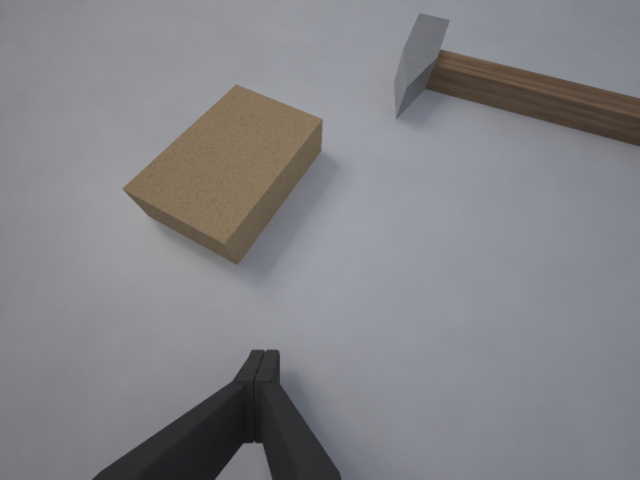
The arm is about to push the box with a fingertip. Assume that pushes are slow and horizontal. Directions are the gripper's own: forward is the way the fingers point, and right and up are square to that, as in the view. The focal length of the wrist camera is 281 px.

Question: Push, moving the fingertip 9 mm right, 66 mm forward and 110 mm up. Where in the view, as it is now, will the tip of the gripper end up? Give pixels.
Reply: (299, 144)

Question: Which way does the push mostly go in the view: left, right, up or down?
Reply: up

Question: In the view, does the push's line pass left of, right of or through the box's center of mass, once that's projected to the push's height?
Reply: Right of it

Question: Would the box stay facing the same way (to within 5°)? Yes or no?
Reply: No

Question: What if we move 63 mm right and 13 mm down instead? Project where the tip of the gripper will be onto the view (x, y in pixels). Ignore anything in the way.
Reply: (417, 406)
